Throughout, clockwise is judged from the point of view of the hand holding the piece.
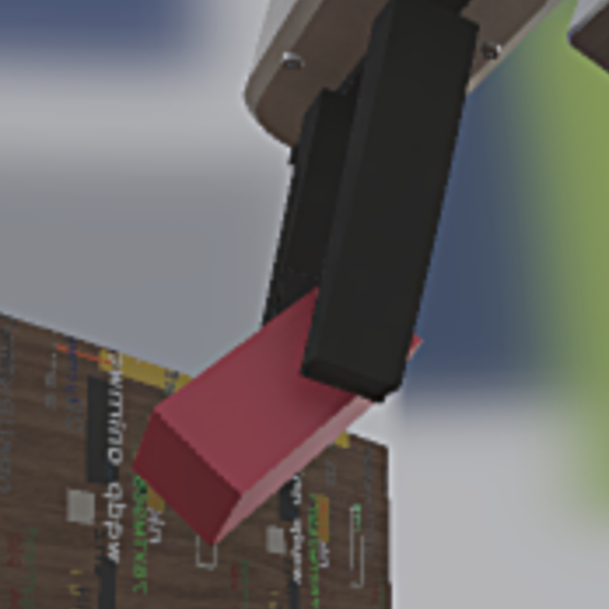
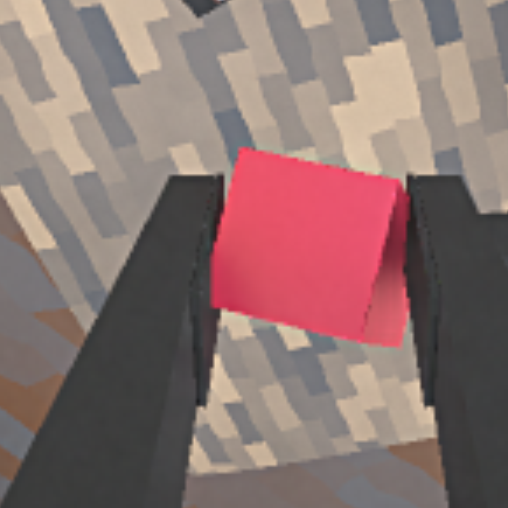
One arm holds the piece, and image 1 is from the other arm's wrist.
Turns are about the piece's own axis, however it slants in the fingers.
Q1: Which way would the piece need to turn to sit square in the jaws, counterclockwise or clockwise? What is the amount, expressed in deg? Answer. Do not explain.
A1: Counterclockwise, 14°
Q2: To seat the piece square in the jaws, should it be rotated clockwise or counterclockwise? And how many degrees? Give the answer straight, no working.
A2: Counterclockwise, 14°
